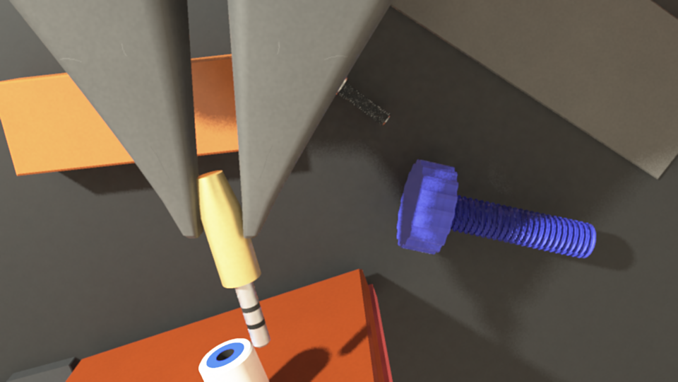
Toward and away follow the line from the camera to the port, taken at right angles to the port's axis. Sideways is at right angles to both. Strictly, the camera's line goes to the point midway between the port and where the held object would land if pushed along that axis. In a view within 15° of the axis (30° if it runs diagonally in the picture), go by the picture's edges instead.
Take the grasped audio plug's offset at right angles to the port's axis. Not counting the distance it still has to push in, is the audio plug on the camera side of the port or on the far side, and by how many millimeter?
On the camera side, 3.6 mm.

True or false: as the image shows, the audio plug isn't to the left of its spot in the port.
True

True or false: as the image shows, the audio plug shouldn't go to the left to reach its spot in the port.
False

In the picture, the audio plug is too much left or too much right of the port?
Too much right

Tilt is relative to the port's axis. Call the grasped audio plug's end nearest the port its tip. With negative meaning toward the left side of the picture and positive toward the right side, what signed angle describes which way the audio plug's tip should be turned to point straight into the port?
+5.6°

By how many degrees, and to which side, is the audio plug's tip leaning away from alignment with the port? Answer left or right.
5.6 degrees, left
